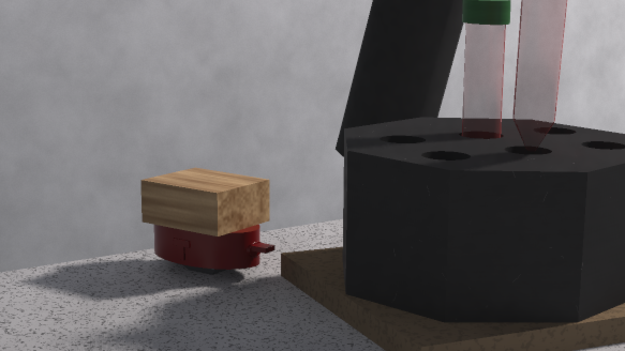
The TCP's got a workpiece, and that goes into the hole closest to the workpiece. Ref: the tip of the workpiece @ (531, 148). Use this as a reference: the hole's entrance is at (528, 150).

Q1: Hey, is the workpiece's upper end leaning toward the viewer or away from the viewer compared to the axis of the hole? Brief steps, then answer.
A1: If it were straight, the workpiece would be seen about 80° from end-on
It's seen about 53° from end-on
Its upper end leans 80 - 53 = 27° toward the viewer, so its lower end points away from the viewer
Final answer: Toward

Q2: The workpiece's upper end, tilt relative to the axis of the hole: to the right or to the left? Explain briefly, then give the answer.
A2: Lower end at (531, 148)
50 mm back along its center line: (540, 48)
If it were straight, that would be at (537, 29)
The difference has a component of 3.5 px to the right
At about 2.46 px/mm, that's 3.5 / 2.46 = 1.4 mm
Its upper end leans asin(1.4 / 50) = 2° that way, so its lower end points to the left
Final answer: Right

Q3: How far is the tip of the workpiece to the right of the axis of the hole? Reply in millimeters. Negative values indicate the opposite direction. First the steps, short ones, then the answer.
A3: Lower end at (531, 148), hole at (528, 150)
Gap along the axis ≈ 1.2 mm
Pushed straight in, it lands at (531, 151)
Its miss has a component of 3.0 px to the right
Scale that way ≈ 2.35 px/mm
Offset = 3.0 / 2.35 = 1.3 mm
Final answer: +1.3
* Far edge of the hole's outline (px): (528, 146)
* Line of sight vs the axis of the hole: 80°
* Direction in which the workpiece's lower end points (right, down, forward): [-0.04, 0.75, 0.66]
